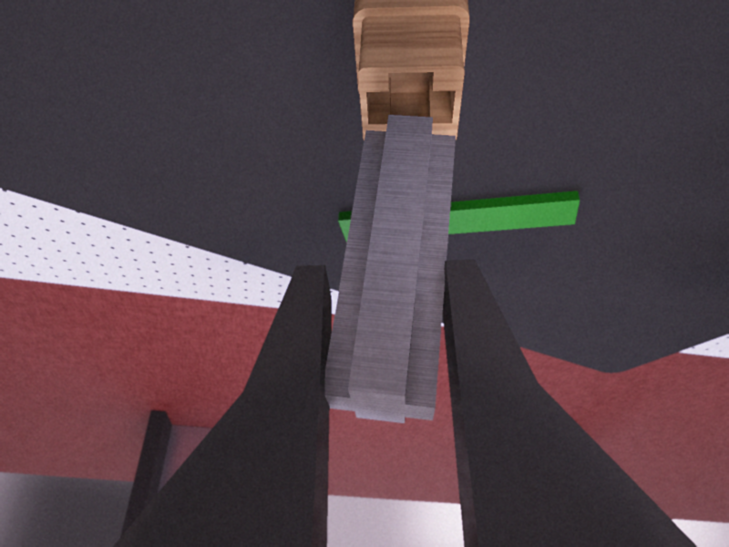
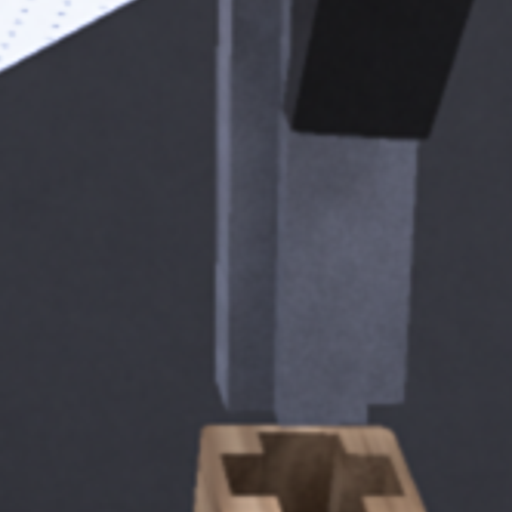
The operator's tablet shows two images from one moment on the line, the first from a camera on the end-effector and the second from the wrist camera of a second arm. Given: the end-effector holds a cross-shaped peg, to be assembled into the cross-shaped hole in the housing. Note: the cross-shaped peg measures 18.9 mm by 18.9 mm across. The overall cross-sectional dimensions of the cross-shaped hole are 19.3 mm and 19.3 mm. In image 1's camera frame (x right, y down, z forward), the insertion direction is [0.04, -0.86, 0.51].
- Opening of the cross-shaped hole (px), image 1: (410, 108)
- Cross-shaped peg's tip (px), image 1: (410, 146)
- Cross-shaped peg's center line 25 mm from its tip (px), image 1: (398, 246)
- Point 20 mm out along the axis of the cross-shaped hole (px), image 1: (410, 176)
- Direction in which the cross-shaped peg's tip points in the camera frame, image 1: [0.13, -0.88, 0.45]
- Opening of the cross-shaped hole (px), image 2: (311, 474)
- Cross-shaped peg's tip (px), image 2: (308, 391)
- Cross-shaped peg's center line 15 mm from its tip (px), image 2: (312, 256)
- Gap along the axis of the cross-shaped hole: 10.3 mm
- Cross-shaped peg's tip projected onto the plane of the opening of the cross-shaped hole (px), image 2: (298, 474)
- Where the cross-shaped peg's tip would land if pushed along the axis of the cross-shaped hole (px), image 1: (410, 113)
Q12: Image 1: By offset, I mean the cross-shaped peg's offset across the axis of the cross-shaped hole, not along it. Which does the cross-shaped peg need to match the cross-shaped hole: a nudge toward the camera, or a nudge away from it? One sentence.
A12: It needs a nudge toward the camera.
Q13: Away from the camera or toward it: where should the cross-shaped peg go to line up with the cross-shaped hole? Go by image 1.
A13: Toward it
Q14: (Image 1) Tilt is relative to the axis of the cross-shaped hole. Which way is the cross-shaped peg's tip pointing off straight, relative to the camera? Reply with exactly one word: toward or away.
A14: toward
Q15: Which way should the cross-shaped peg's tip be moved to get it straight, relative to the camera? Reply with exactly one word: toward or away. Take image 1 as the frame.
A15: away
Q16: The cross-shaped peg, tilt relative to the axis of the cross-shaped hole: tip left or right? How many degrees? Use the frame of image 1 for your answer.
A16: 5.6° right
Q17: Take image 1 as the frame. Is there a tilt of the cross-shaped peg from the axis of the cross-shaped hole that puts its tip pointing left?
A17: No
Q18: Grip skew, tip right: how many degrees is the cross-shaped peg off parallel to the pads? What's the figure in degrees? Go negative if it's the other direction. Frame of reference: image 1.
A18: 8.4
